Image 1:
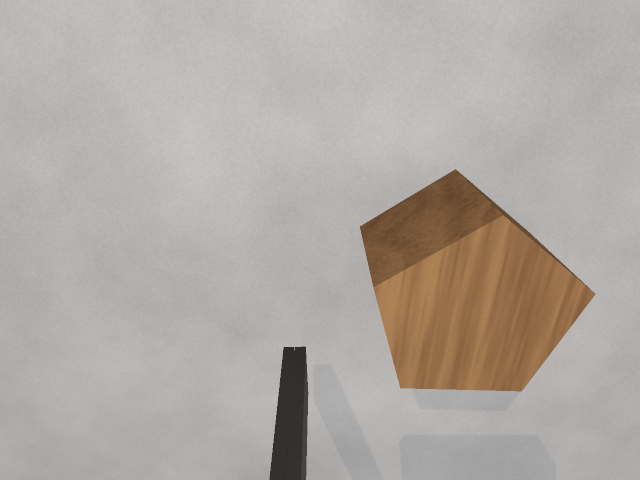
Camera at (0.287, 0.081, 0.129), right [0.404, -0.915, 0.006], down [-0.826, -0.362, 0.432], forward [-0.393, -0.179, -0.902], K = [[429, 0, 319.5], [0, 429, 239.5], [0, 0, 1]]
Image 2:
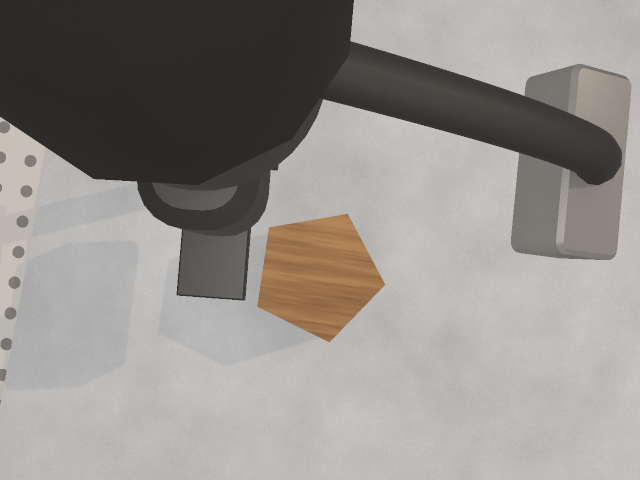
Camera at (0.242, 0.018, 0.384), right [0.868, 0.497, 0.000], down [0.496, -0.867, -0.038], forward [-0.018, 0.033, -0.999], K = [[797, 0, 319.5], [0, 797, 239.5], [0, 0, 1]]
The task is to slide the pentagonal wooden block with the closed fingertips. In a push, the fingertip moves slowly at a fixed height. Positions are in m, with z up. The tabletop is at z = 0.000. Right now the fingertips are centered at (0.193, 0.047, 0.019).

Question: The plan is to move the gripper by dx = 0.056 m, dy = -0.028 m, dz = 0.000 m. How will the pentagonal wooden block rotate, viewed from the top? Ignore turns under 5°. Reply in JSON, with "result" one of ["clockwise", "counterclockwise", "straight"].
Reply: {"result": "clockwise"}

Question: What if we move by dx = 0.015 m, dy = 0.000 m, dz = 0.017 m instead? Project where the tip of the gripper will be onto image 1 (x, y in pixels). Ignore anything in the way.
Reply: (314, 372)

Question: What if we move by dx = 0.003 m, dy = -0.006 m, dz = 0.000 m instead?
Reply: (316, 368)

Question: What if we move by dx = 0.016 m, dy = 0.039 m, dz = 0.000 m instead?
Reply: (198, 290)

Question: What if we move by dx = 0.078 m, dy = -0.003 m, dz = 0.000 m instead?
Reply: (420, 161)

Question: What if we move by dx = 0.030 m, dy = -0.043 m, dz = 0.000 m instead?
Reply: (454, 342)
